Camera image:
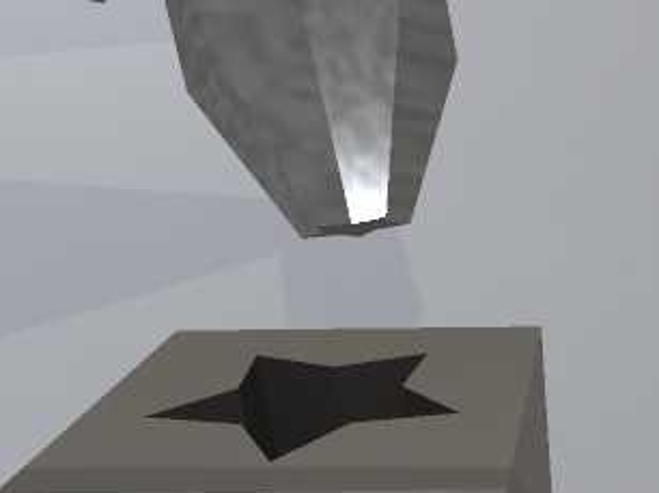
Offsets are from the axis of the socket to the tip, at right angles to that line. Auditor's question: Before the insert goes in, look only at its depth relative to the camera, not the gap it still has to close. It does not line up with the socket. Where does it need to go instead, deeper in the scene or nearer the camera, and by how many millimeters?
Deeper in the scene, 2 mm

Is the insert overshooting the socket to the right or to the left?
right

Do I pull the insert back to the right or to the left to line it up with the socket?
left

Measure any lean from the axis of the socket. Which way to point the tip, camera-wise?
Away from the camera.

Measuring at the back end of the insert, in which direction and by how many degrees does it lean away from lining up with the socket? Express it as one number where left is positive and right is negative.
+3°

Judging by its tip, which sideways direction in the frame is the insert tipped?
Right

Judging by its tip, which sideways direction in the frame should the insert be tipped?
Left
